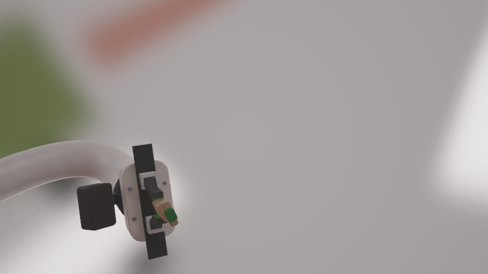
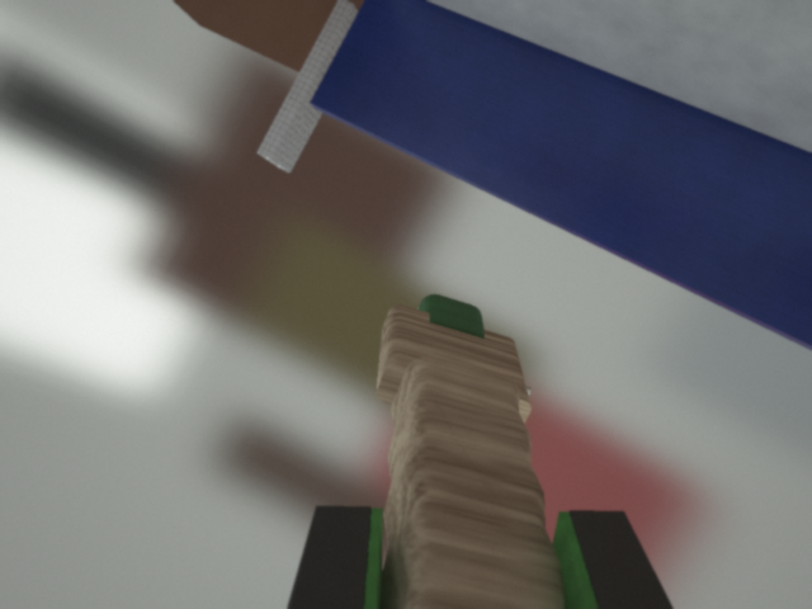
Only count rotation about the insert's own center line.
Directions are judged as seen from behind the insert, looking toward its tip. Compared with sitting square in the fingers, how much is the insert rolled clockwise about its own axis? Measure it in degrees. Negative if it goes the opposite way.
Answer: 18
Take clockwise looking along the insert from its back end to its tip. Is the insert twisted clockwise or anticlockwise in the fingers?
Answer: clockwise
